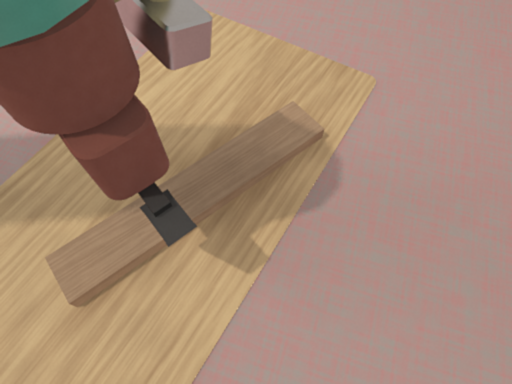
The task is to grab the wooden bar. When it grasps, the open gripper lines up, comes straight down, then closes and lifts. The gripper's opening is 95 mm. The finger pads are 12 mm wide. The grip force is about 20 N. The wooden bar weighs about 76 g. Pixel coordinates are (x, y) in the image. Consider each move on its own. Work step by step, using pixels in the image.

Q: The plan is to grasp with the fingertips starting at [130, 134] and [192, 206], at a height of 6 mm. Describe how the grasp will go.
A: Way in: a finger hits the wooden bar at [198, 199].
Answer: A finger hits the wooden bar on the way in.

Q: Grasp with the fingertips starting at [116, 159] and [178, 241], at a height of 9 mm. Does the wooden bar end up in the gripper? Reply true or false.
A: Way in: clear.
The fingers overlap it by 4 mm from their tips.
Width at the pads: 42 mm
Once gripped, the pads press on it about 5° from head-on.
Weight: about 76 g
Center of mass: [198, 190], 37 mm horizontally from the middle of where it's gripped
The pads can hold that.
Answer: true

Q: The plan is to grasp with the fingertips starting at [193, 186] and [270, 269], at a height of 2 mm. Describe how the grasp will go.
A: Way in: a finger hits the wooden bar at [184, 183].
Answer: A finger hits the wooden bar on the way in.

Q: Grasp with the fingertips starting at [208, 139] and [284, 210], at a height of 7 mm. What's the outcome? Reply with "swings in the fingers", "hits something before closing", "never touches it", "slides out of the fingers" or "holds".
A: Way in: clear.
The fingers overlap it by 6 mm from their tips.
Width at the pads: 43 mm
Once gripped, the pads press on it about 5° from head-on.
Weight: about 76 g
Center of mass: [198, 190], 38 mm horizontally from the middle of where it's gripped
The pads can hold that.
Answer: holds

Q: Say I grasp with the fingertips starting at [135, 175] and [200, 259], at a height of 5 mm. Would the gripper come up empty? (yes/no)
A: Way in: clear.
The fingers overlap it by 7 mm from their tips.
Width at the pads: 41 mm
Once gripped, the pads press on it head-on.
Weight: about 76 g
Center of mass: [198, 190], 32 mm horizontally from the middle of where it's gripped
The pads can hold that.
Answer: no

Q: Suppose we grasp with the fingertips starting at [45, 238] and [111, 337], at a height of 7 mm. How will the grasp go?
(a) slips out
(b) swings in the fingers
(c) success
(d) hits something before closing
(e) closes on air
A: Way in: clear.
The fingers overlap it by 6 mm from their tips.
Width at the pads: 41 mm
Once gripped, the pads press on it head-on.
Weight: about 76 g
Center of mass: [198, 190], 112 mm horizontally from the middle of where it's gripped
The pads can hold that.
Answer: c
